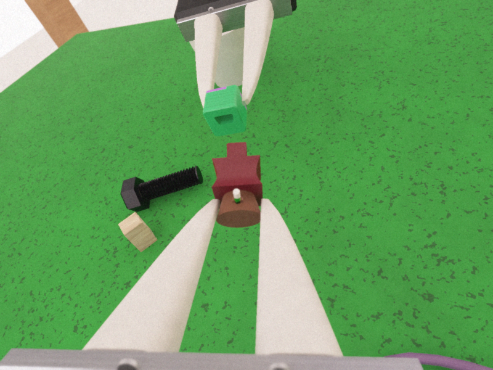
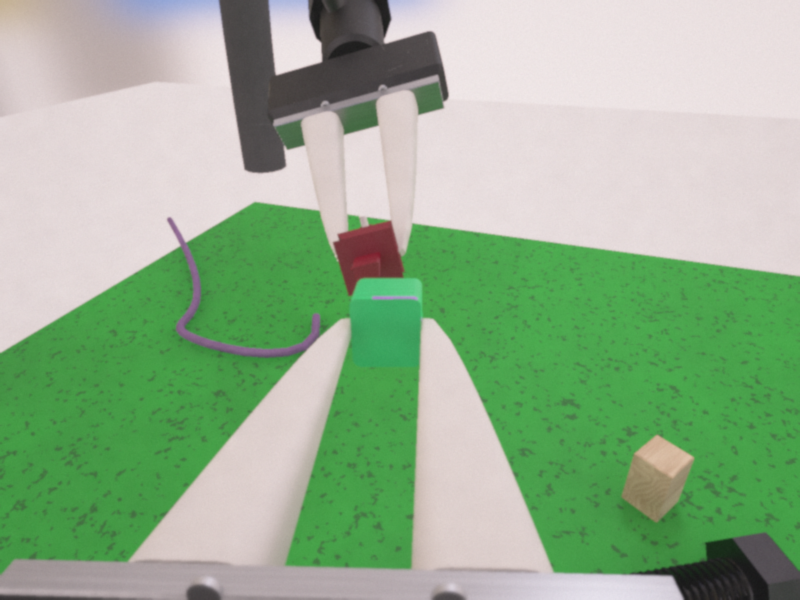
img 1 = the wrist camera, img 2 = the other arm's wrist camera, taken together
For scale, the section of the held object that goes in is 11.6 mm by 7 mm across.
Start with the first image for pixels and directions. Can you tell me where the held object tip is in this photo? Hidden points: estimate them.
(236, 145)
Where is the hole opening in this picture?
(224, 119)
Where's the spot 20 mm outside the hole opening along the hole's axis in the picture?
(222, 143)
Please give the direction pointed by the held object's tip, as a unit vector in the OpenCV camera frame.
[-0.04, -0.86, 0.50]
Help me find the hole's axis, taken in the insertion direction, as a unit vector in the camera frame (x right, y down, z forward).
[0.03, -0.84, 0.55]
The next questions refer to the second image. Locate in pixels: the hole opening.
(387, 303)
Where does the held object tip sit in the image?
(366, 272)
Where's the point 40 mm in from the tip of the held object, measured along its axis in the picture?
(371, 250)
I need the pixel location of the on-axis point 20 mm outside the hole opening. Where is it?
(391, 284)
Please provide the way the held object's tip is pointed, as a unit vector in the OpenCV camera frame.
[0.00, 0.31, -0.95]
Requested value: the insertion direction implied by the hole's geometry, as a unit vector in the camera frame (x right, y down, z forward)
[-0.05, 0.38, -0.92]
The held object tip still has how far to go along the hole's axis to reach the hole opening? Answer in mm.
26 mm
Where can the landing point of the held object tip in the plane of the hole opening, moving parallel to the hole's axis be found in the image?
(358, 296)
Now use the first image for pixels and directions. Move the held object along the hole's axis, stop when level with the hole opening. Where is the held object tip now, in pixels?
(238, 113)
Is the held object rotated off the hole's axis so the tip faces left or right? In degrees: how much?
Left, 4 degrees
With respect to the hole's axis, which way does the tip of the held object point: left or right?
Left
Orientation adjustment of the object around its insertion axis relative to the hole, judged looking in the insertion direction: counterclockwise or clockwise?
counterclockwise
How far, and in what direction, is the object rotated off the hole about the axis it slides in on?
13 degrees clockwise
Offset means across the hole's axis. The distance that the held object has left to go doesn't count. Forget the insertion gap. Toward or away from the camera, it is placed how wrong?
Too much toward the camera
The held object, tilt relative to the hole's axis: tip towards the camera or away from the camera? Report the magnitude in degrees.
Towards, 3 degrees
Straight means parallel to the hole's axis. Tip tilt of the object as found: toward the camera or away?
As found, the tip is tilted 3° toward the camera.
